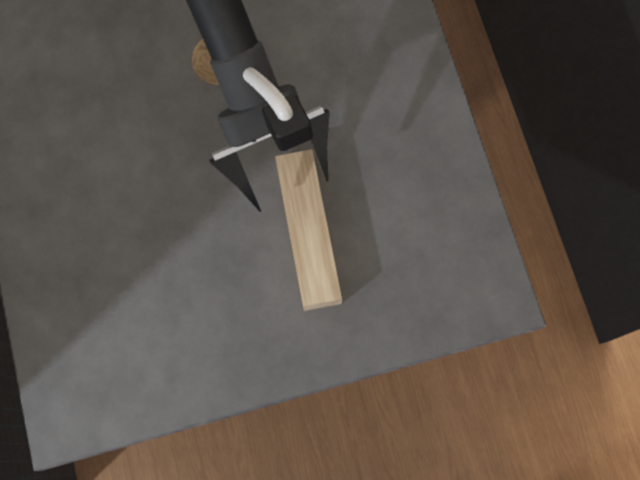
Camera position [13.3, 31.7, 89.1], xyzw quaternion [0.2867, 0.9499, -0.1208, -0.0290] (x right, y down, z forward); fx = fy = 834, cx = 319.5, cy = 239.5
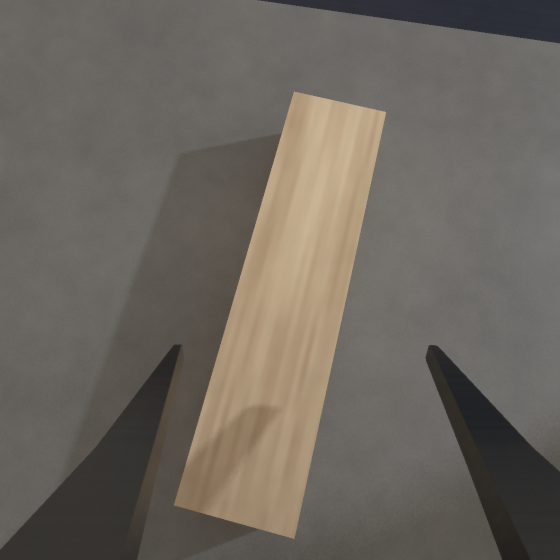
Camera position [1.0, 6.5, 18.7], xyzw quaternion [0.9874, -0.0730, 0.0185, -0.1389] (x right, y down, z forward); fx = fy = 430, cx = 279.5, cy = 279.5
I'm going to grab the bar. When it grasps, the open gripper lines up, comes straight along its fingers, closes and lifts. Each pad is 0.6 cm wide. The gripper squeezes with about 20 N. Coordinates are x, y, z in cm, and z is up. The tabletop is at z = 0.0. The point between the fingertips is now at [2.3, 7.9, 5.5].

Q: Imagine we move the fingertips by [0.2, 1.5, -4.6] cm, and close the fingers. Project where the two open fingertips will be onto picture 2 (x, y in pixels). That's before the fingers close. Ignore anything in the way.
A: [206, 327] and [385, 328]

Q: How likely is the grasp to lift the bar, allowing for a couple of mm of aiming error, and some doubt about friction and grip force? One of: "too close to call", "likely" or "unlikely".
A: likely
